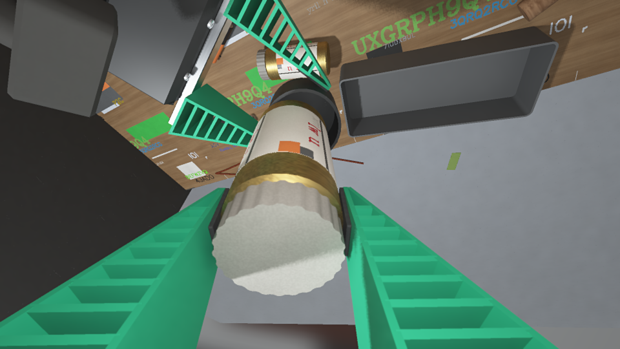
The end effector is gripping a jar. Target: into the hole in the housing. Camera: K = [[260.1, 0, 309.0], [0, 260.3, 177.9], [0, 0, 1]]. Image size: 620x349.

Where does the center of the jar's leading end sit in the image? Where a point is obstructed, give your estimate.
(292, 133)
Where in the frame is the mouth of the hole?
(303, 128)
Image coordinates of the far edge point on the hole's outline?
(300, 159)
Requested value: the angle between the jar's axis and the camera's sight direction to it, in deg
22.6°
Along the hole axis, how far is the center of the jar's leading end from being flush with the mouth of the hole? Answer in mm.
0.2 mm
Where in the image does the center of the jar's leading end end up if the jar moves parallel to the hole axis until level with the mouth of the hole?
(292, 133)
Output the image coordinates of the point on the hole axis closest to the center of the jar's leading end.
(303, 128)
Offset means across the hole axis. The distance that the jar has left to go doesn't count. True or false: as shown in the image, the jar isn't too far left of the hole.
False
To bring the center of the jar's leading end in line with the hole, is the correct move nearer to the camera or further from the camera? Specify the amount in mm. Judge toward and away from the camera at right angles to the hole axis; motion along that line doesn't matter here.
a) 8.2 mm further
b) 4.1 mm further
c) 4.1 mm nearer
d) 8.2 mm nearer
c
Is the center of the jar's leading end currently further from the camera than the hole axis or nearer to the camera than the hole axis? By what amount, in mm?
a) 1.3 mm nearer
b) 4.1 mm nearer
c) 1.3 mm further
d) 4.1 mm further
d
